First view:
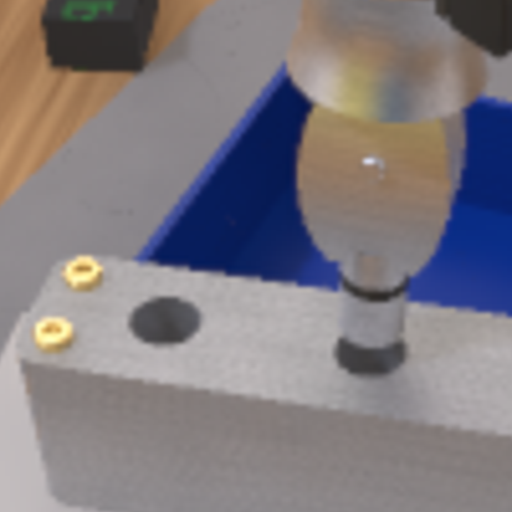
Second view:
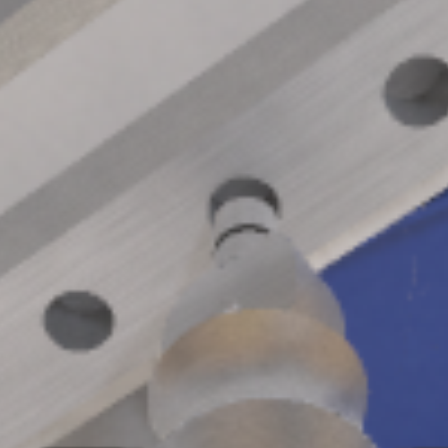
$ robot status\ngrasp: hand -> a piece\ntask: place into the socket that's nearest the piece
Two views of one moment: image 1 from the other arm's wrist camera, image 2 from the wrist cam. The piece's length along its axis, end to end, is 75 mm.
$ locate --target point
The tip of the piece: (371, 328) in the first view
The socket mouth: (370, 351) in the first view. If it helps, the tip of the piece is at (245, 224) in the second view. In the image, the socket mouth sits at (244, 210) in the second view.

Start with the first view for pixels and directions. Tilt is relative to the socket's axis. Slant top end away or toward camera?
toward

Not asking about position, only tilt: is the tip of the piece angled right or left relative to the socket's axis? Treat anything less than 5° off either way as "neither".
neither

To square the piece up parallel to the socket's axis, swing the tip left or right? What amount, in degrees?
Right, 4°

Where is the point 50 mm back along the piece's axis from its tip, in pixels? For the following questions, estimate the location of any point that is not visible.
(391, 3)

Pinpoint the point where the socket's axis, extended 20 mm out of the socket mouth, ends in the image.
(368, 241)

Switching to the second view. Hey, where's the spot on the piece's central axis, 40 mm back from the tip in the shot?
(257, 392)

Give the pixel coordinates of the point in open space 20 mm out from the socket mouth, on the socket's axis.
(250, 272)

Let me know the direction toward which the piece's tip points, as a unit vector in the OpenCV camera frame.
[-0.05, -0.49, 0.87]

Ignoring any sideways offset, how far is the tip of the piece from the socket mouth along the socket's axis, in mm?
4 mm

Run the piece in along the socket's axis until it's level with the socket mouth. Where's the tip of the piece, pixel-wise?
(244, 212)

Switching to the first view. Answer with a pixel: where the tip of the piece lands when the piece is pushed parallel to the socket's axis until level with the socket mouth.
(372, 350)
